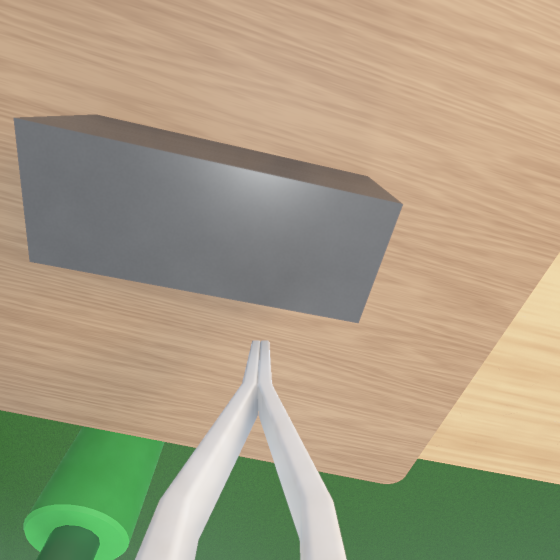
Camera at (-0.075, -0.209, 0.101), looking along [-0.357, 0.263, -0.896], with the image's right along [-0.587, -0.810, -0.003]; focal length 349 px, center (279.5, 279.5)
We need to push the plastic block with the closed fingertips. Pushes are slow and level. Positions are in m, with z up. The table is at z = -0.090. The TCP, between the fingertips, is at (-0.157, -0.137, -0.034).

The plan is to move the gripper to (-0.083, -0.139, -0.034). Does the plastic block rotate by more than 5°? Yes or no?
Yes

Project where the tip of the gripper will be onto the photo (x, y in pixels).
(153, 237)

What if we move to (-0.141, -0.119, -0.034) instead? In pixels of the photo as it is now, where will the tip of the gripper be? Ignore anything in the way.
(211, 352)

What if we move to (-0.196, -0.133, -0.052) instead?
(297, 383)

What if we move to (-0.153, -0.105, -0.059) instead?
(213, 350)

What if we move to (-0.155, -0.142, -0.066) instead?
(268, 313)

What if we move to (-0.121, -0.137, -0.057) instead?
(220, 281)

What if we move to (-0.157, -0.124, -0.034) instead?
(239, 369)

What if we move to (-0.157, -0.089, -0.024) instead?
(182, 414)
